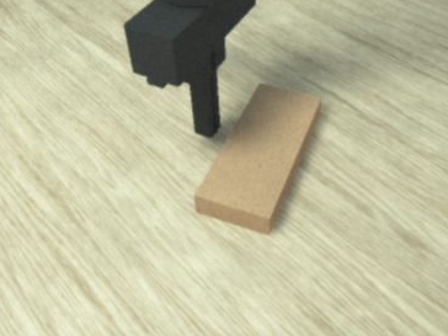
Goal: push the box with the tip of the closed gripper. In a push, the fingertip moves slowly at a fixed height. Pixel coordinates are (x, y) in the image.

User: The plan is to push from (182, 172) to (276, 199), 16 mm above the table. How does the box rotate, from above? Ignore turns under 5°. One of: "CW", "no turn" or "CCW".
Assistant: CCW
